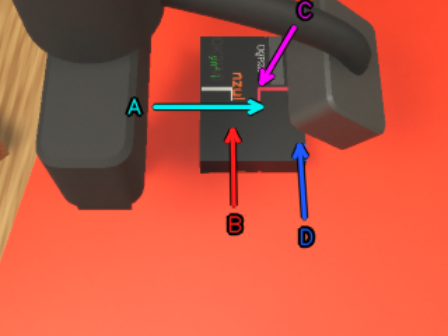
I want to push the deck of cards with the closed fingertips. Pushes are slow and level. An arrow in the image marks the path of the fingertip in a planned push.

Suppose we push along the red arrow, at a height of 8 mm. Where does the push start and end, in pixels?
From (233, 204) to (232, 130)

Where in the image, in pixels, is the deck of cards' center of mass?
(250, 103)

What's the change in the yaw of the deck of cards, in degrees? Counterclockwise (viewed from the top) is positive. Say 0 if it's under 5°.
-14
